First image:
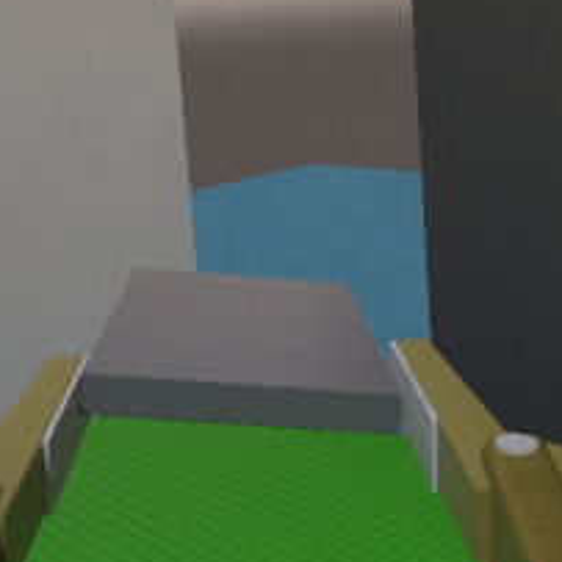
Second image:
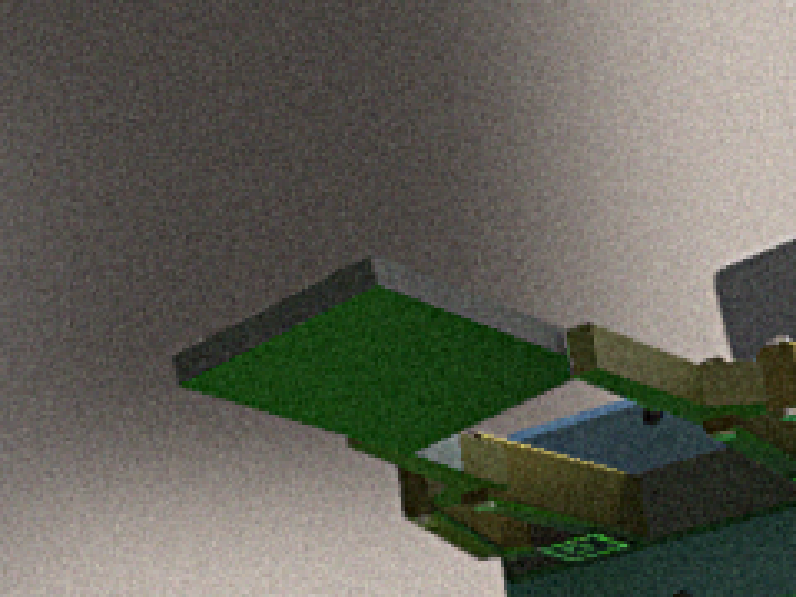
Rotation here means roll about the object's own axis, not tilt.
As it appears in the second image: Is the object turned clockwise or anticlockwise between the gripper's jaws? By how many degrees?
anticlockwise, 7 degrees
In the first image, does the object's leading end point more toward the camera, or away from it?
away
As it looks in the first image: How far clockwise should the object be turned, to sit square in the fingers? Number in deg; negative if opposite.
-7
